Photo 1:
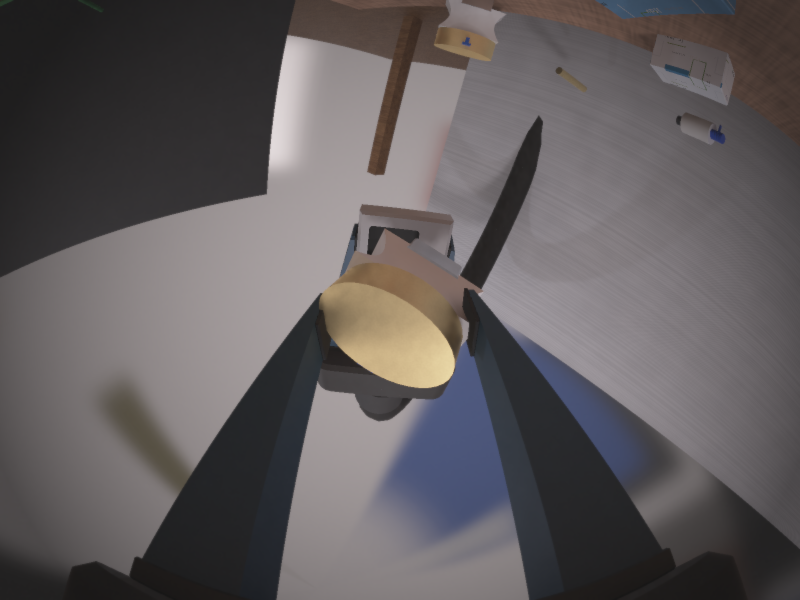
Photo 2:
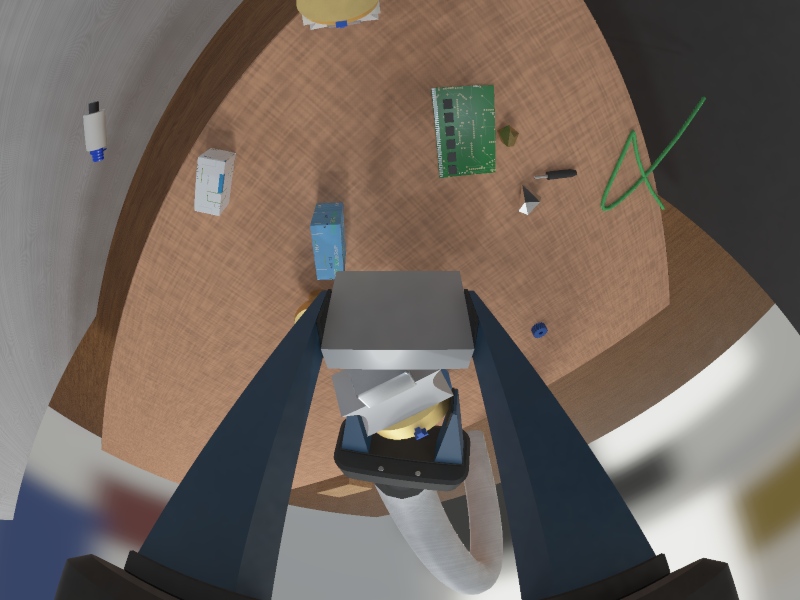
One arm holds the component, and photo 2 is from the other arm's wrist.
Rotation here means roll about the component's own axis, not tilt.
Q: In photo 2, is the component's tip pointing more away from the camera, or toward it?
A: toward
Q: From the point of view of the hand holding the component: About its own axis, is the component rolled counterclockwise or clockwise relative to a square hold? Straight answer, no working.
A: clockwise
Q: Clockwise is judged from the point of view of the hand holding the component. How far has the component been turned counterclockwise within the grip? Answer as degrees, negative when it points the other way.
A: -28
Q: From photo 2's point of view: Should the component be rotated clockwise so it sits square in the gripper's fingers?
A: yes
